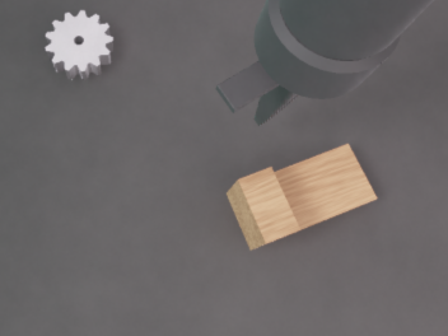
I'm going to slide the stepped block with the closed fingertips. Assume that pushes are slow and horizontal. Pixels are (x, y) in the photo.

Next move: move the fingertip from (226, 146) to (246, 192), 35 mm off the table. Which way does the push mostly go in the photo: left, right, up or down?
down

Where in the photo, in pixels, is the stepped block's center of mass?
(288, 199)

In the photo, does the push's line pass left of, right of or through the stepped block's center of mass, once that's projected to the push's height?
Left of it

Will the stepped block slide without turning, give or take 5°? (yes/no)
no
